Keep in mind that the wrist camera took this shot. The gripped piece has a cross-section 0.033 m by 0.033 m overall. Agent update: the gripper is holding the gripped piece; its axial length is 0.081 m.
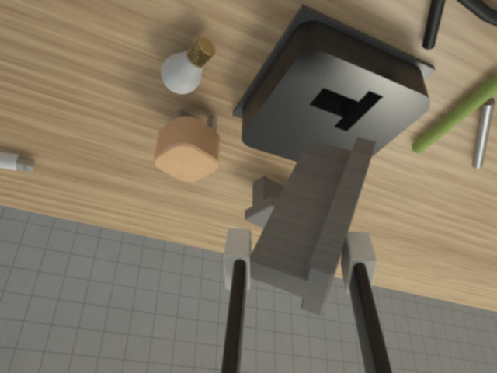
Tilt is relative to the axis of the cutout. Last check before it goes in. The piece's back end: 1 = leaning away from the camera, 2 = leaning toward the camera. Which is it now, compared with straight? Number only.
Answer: 2

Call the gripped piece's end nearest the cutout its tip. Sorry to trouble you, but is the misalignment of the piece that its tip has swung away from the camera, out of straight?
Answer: Yes

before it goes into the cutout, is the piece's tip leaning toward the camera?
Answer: no

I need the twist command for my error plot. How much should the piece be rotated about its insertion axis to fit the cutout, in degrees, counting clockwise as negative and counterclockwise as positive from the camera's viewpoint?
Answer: -27°

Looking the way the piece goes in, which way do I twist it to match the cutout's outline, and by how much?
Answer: Clockwise, 27°

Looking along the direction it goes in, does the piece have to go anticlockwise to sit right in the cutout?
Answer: No

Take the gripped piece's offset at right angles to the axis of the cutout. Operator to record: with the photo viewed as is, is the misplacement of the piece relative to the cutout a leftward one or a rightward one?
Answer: Leftward

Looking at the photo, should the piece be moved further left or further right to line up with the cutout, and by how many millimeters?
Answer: Further right, 5.2 mm

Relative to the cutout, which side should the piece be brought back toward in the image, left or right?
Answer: Right

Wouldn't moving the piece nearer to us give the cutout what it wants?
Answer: No

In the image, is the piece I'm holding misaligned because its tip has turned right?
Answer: Yes
